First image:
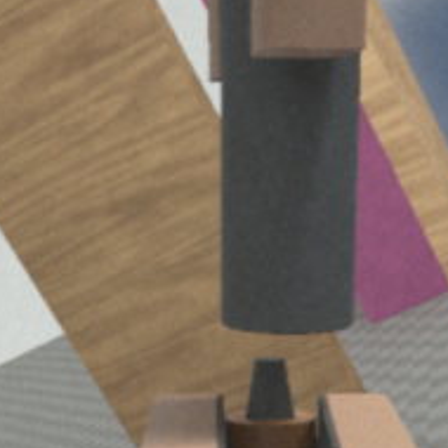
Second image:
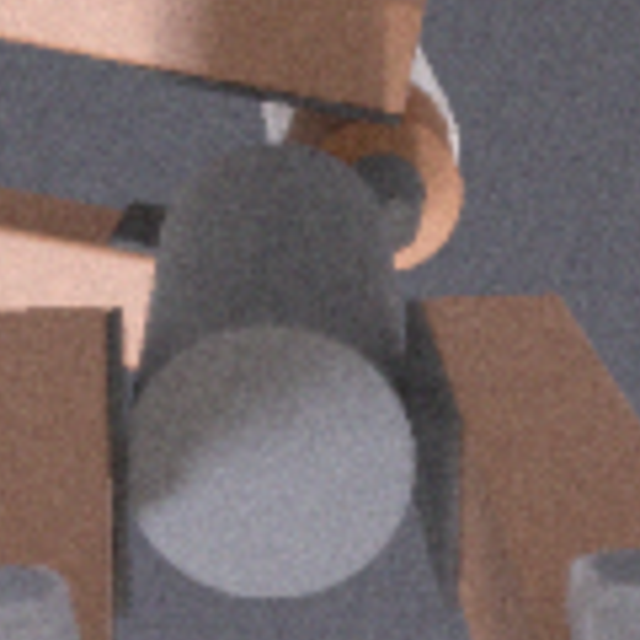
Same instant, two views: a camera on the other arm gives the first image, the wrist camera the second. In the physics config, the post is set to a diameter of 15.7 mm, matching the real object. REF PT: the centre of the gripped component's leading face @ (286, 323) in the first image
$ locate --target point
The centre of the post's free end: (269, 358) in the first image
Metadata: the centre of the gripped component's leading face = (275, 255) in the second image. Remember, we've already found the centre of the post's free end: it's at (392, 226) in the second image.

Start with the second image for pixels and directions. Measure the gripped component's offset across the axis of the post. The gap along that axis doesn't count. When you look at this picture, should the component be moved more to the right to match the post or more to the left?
right
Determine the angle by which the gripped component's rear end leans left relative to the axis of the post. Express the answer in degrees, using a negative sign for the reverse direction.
4
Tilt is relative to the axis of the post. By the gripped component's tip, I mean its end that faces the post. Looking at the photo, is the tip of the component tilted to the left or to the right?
To the right.
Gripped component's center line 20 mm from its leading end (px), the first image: (288, 183)
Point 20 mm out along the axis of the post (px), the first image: (268, 228)
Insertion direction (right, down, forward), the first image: [0.02, 0.98, 0.18]
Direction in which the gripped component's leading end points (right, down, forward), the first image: [0.00, 0.97, 0.25]
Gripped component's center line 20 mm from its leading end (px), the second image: (272, 335)
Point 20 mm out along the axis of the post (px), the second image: (418, 301)
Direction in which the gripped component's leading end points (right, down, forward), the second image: [0.05, -0.33, 0.94]
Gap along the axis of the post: 7 mm
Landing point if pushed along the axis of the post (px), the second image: (271, 232)
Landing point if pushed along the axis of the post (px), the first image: (286, 367)
